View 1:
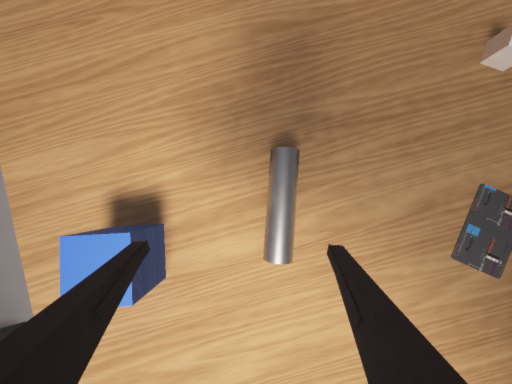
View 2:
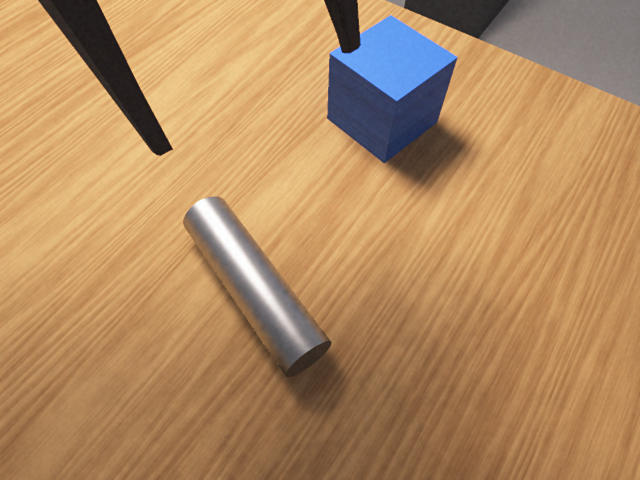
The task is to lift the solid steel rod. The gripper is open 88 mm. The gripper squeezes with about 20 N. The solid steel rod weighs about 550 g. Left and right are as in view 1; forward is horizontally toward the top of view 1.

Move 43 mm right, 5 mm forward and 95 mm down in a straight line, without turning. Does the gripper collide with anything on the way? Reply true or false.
false
